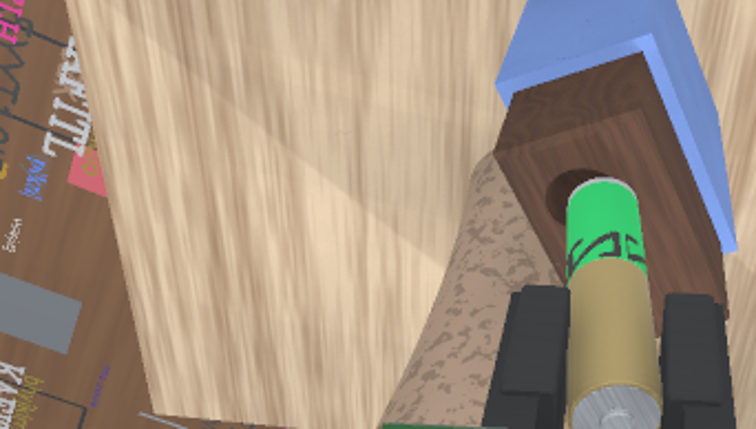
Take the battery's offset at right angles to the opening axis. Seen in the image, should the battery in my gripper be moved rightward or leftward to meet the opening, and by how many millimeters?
Leftward, 3.9 mm
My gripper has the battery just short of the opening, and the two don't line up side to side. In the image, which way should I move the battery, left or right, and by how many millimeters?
Left, 3.9 mm
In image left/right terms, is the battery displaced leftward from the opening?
No
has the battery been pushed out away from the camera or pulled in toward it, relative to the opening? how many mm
pulled in toward the camera, 4.5 mm
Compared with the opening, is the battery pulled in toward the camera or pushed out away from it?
Pulled in
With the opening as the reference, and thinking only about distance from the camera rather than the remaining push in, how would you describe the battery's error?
Closer to the camera than the target
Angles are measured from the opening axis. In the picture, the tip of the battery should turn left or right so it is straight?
right
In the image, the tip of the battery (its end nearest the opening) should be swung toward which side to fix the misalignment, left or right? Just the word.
right
